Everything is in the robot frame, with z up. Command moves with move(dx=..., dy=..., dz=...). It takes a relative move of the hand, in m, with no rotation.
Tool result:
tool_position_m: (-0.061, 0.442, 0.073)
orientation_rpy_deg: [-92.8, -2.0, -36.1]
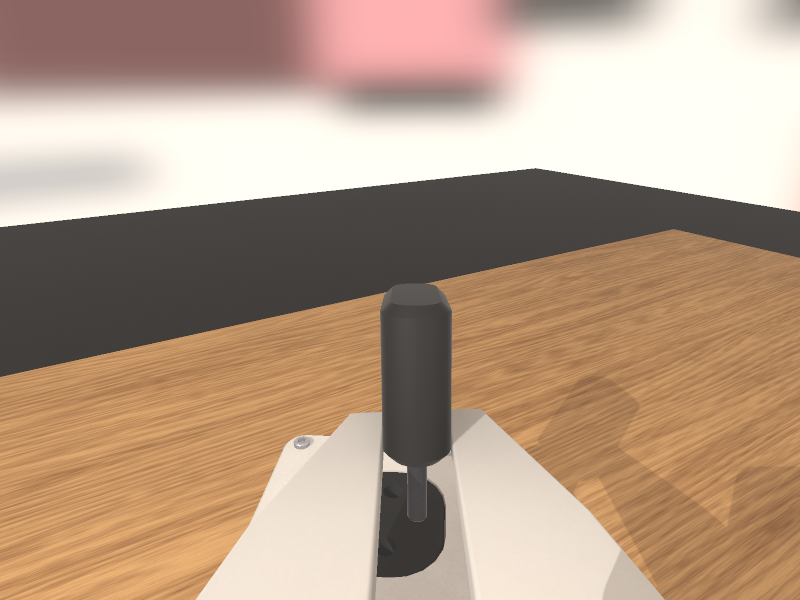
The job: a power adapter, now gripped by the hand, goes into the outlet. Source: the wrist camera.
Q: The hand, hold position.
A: move(dx=0.000, dy=0.000, dz=0.000)

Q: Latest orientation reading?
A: [-92.8, -2.0, -36.1]

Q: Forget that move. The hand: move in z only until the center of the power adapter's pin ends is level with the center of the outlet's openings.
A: move(dx=0.000, dy=0.000, dz=-0.011)
